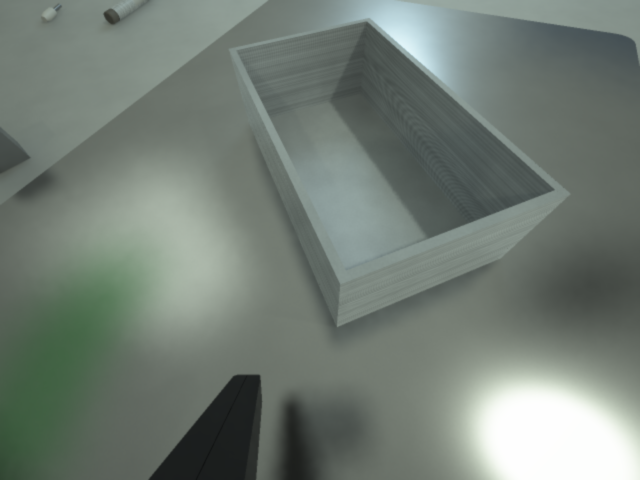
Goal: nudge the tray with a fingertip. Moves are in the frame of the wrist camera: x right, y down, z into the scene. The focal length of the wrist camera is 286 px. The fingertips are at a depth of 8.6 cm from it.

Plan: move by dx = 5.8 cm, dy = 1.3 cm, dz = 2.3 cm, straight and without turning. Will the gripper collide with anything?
No.

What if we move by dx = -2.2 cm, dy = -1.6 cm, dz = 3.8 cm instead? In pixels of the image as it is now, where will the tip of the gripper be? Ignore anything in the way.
[219, 303]

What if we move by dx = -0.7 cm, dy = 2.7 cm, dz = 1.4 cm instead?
[240, 441]

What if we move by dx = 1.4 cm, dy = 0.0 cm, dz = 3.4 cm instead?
[302, 343]

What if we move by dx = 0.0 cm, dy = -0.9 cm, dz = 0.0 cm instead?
[249, 354]

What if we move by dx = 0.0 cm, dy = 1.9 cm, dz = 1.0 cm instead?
[256, 425]

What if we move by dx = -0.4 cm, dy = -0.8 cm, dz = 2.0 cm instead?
[251, 335]

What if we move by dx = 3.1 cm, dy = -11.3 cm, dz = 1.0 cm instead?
[349, 32]

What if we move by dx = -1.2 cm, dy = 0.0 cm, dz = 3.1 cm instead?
[239, 346]
